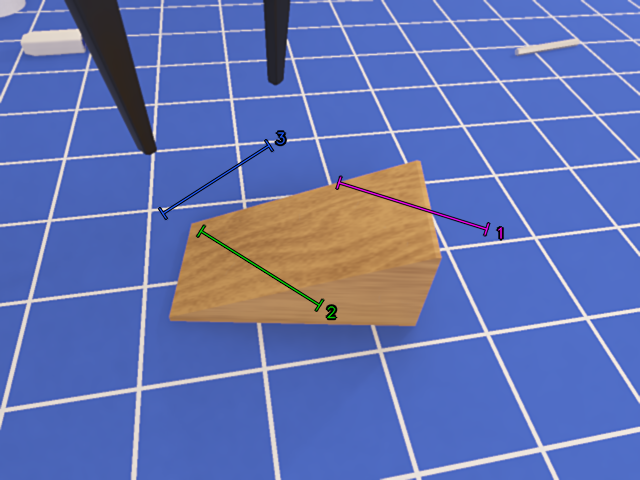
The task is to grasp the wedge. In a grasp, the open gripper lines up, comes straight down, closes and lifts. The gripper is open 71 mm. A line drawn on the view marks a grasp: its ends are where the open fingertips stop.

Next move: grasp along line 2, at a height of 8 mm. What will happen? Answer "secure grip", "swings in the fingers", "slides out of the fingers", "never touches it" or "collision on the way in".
collision on the way in
